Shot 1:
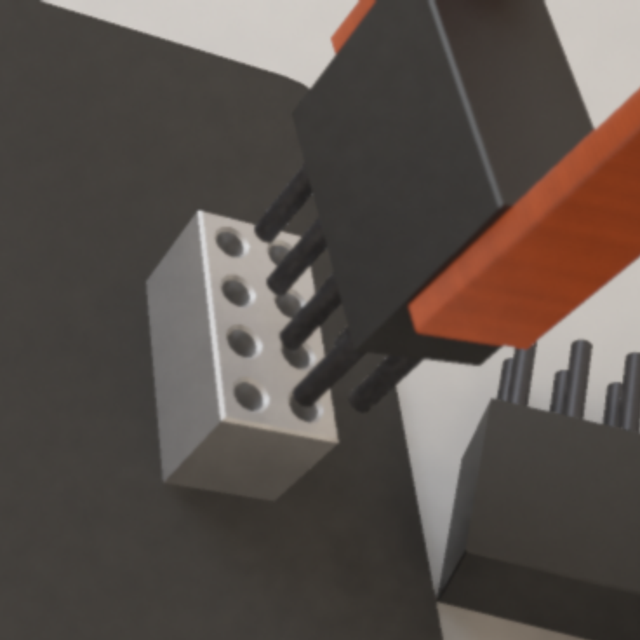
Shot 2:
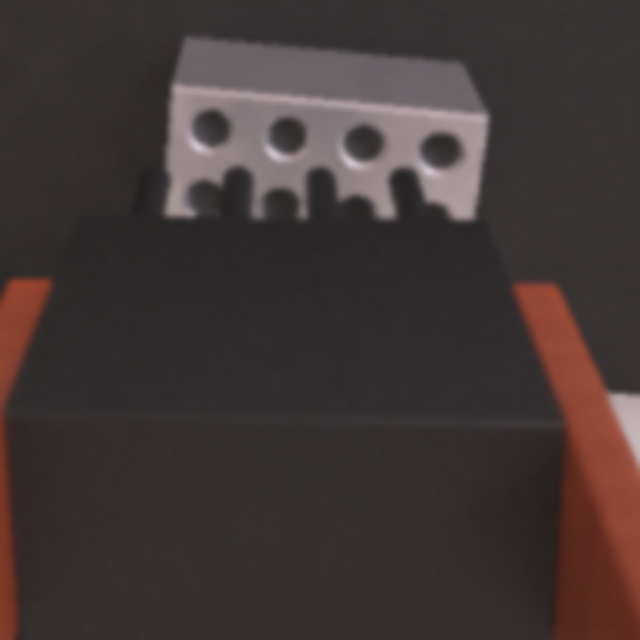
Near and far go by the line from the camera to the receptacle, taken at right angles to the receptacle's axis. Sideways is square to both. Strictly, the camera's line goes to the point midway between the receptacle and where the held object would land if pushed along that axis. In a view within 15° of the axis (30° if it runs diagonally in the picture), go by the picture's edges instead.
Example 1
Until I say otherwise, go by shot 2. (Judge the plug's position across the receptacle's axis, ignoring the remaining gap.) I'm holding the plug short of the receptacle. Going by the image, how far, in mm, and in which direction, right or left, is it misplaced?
4 mm, left
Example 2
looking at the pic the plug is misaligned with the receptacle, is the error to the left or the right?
to the left
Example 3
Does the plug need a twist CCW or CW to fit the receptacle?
It needs a 6° twist CW.
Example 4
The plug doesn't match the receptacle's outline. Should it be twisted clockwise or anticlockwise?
clockwise
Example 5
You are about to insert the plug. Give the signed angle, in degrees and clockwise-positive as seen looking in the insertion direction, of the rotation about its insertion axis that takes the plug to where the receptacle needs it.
+6°
